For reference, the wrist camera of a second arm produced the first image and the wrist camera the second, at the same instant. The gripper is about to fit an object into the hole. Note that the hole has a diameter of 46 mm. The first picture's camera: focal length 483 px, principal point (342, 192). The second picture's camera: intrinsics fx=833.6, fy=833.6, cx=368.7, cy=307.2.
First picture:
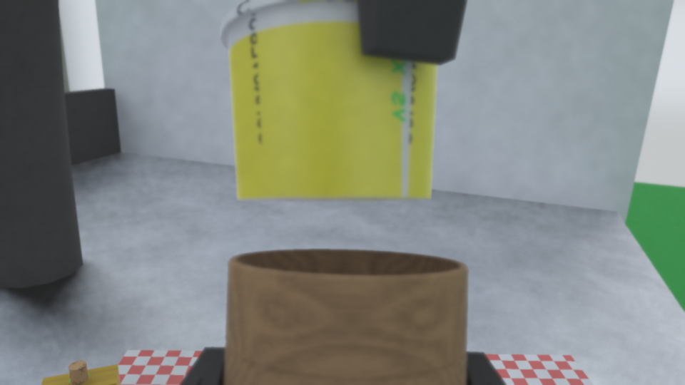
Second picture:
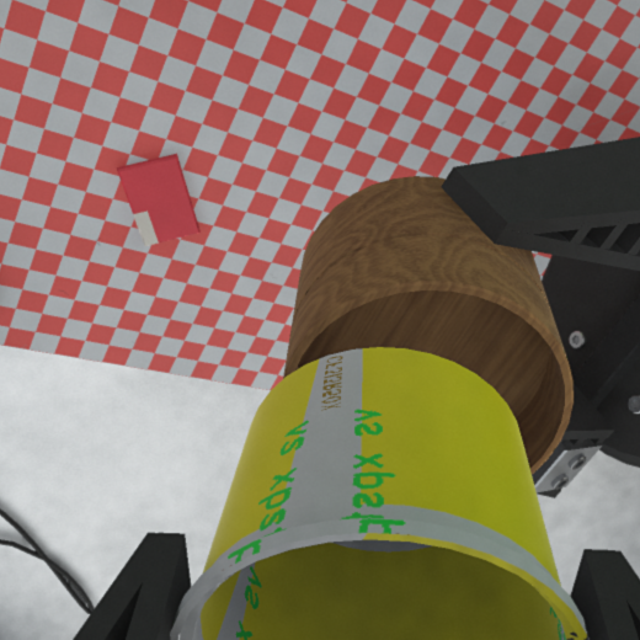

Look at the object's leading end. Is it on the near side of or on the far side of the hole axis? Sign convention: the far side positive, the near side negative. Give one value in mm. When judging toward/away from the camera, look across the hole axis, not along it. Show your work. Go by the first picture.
The first picture: leading end at (334, 199), hole at (348, 259)
The second picture: leading end at (384, 458), hole at (426, 408)
Let g be the gap along the axis, d the offset away from the first picture's camera, and s the offset to the right in the first picture
s ≈ -3.3 mm
In the first picture it looks 13.2 mm out along the axis: 0.99 g + 0.11 d = 13.2
In the second picture it looks -7.1 mm across the axis (right is positive): -0.82 d + 0.57 s = -7.1
Solving: g = 12.6 mm, d = 6.4 mm
Final answer: 6.4
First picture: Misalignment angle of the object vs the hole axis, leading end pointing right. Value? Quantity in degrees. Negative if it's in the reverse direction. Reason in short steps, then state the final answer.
Leading end at (334, 199)
30 mm back along its center line: (333, 66)
If it were straight, that would be at (338, 66)
The difference has a component of 4.5 px left
At about 4.44 px/mm, that's 4.5 / 4.44 = 1.0 mm
Its back end leans asin(1.0 / 30) = 2° that way, so its leading end points right
Final answer: 2
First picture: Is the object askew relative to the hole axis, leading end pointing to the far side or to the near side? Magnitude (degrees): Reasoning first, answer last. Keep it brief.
Leading end at (334, 199)
30 mm back along its center line: (333, 66)
If it were straight, that would be at (338, 66)
The difference has a component of 0.4 px to the far side
At about 1.28 px/mm, that's 0.4 / 1.28 = 0.3 mm
Its back end leans asin(0.3 / 30) = 1° that way, so its leading end points to the near side
Final answer: 1 degree to the near side
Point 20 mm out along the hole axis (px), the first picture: (350, 164)
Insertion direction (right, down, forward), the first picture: [-0.03, 1.00, -0.03]
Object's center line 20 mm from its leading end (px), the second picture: (381, 562)
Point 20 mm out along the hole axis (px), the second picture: (433, 494)
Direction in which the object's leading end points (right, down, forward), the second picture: [0.03, -0.55, 0.84]
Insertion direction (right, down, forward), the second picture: [0.01, -0.53, 0.85]
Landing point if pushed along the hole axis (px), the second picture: (383, 407)
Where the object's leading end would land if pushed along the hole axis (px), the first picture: (332, 256)
